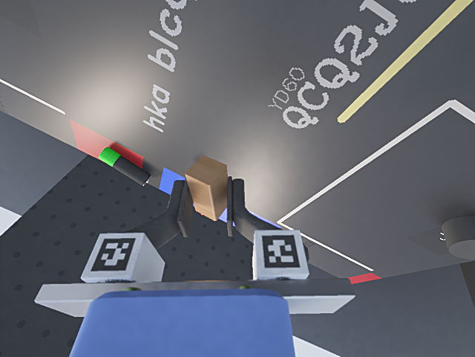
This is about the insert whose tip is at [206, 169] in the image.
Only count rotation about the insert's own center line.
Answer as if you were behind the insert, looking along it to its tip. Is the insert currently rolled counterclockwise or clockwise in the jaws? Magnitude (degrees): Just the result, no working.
Counterclockwise, 31.9°
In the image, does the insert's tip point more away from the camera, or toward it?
Toward
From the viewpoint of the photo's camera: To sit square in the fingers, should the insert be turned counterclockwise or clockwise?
Counterclockwise
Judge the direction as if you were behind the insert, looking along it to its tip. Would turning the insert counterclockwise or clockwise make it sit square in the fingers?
Clockwise
